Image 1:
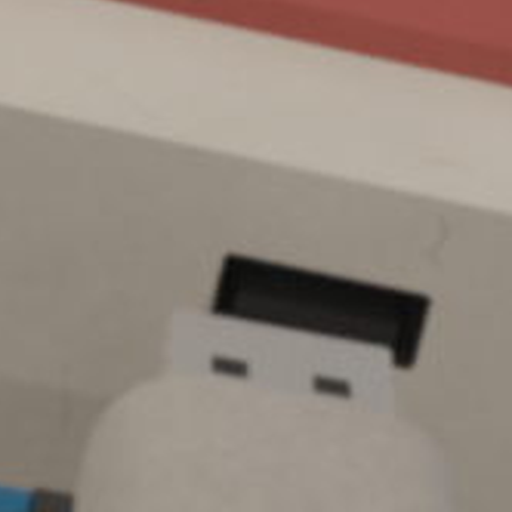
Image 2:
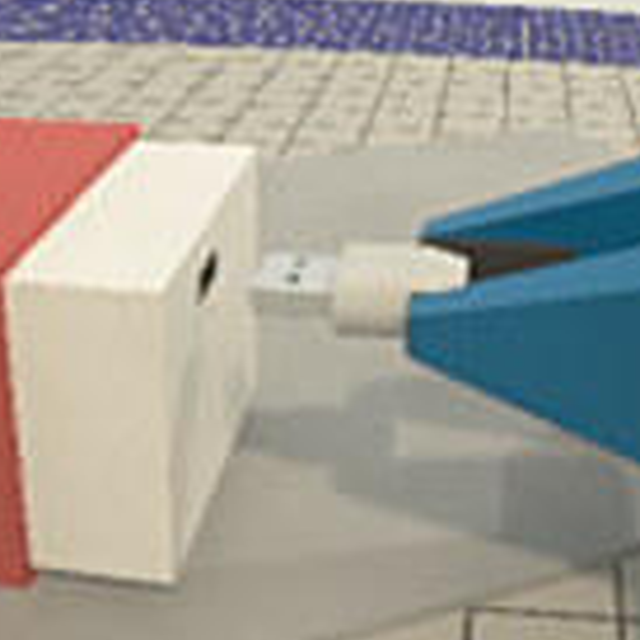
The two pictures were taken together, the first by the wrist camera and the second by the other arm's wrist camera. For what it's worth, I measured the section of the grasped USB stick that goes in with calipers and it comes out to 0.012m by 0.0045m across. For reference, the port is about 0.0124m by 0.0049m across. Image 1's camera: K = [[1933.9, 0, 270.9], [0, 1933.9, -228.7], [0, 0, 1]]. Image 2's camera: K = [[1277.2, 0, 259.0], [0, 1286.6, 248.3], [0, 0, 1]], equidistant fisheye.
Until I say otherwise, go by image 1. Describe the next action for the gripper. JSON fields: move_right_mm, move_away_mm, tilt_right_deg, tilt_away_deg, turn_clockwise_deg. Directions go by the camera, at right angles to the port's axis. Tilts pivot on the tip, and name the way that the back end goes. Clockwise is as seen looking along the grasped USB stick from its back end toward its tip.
{"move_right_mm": 2.6, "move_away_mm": 1.3, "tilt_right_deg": 1, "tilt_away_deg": 2, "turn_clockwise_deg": 2}
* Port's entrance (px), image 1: x=319, y=311
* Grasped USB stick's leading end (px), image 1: x=274, y=364
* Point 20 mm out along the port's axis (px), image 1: x=329, y=506
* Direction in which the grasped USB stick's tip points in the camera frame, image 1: [0.02, -0.17, 0.99]
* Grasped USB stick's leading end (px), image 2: x=259, y=283
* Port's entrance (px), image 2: x=207, y=275
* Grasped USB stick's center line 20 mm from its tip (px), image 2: x=394, y=291
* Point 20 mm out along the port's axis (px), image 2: x=339, y=284
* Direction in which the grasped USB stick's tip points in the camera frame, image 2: [-0.98, -0.05, 0.20]
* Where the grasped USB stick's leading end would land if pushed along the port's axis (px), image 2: x=203, y=279
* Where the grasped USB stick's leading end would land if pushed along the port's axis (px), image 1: x=274, y=292
